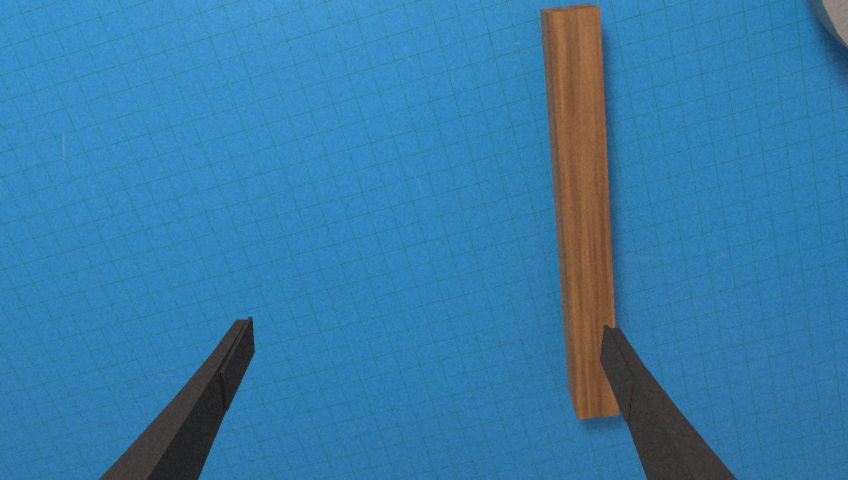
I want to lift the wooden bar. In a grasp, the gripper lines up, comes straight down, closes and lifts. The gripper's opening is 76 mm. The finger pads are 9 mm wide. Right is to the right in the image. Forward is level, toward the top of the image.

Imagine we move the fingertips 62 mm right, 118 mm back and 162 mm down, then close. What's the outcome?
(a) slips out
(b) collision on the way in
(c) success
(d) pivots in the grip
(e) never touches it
c
